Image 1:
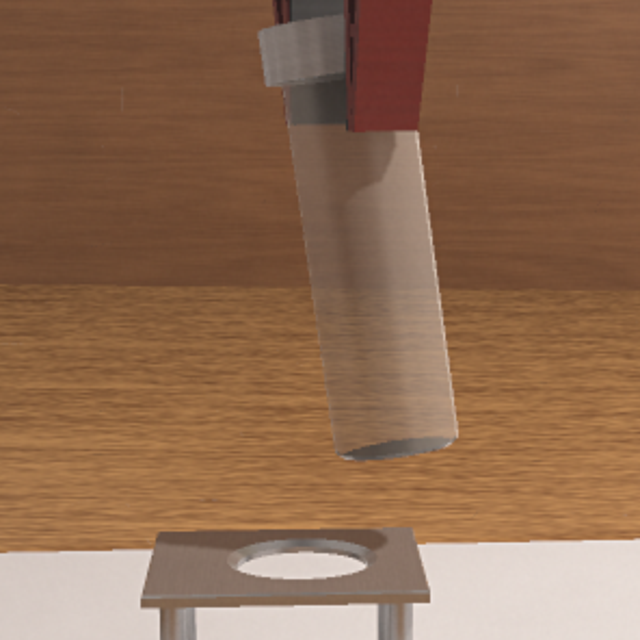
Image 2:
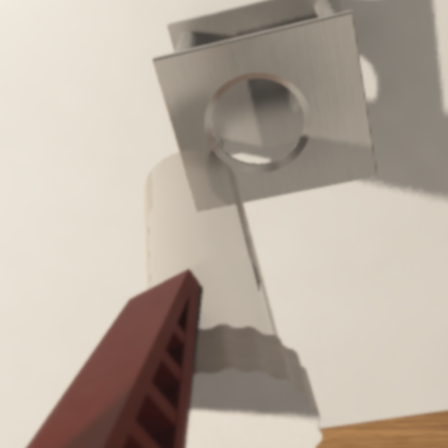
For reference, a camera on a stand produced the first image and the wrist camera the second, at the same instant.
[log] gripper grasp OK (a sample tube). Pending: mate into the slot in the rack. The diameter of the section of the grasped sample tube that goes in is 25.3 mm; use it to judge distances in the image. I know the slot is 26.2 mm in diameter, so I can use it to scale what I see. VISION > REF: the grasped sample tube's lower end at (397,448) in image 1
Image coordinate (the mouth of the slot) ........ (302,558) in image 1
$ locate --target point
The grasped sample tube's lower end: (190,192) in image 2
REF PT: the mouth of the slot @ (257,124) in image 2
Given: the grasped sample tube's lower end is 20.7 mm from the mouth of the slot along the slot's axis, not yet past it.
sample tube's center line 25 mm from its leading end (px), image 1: (380,326)
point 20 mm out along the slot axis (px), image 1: (301,460)
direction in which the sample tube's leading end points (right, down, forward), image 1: [0.14, 0.98, 0.15]
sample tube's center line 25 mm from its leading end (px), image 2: (197,242)
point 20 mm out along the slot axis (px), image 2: (257,153)
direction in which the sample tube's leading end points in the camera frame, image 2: [-0.08, -0.51, 0.86]
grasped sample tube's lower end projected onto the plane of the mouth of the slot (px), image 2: (196,160)
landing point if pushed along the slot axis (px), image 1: (397,547)
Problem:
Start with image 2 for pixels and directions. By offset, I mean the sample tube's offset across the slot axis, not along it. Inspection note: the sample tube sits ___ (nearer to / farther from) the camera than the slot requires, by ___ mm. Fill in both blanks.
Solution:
Farther from, 12.4 mm
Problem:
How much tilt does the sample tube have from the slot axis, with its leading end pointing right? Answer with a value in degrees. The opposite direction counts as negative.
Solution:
-8.3
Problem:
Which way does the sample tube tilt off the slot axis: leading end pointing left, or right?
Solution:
left
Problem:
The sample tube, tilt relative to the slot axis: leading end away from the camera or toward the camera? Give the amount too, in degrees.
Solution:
toward, 1.1°
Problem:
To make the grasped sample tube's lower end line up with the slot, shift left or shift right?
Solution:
right
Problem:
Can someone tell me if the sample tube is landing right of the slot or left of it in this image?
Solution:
It's landing left of it.
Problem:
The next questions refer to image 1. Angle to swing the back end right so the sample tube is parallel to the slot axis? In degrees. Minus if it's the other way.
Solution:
+7.7
